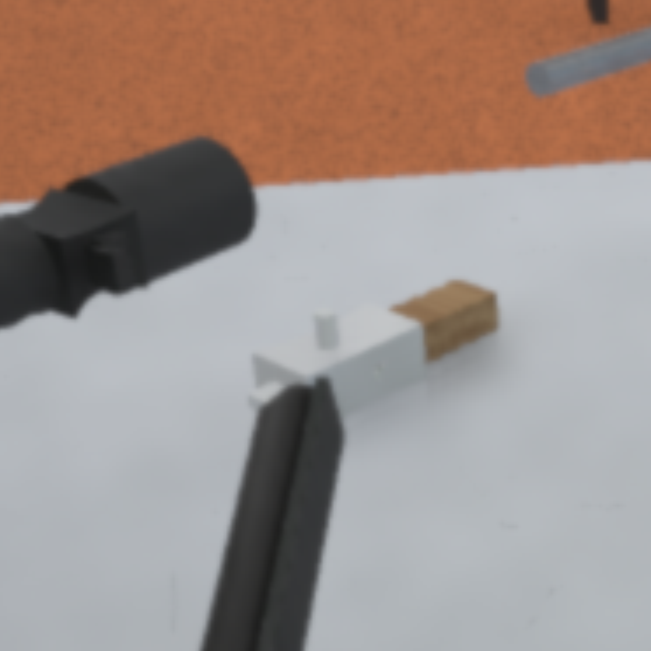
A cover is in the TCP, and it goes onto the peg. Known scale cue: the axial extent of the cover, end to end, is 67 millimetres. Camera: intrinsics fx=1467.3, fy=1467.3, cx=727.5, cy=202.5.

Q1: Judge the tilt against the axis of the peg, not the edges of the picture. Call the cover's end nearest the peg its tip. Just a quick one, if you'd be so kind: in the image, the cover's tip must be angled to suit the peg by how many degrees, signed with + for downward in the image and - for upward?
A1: +3°
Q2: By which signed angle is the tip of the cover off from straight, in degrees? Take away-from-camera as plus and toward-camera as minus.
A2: +7°
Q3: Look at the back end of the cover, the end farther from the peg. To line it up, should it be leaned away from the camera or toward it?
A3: Away
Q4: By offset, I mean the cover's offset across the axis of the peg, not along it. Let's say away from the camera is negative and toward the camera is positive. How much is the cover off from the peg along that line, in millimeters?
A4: +7 mm
